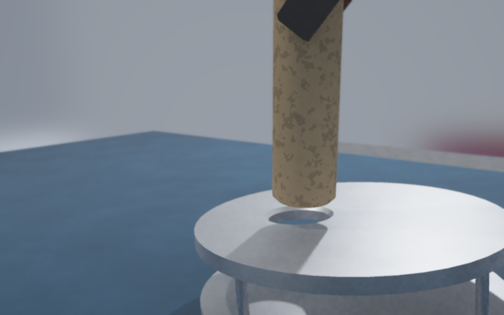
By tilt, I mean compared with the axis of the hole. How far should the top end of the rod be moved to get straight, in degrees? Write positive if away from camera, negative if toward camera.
+5.8°

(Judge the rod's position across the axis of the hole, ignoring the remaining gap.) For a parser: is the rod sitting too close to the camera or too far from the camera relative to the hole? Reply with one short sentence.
It is too close to the camera.

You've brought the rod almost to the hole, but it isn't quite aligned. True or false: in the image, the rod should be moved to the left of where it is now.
True

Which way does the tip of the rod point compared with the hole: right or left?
Left
